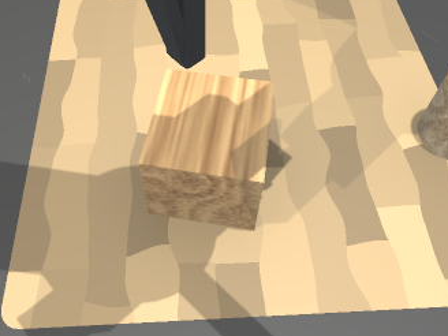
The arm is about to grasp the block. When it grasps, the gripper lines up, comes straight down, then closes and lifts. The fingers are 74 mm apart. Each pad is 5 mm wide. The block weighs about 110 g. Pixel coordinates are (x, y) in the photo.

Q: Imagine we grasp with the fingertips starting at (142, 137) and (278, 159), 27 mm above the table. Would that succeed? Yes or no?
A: Yes
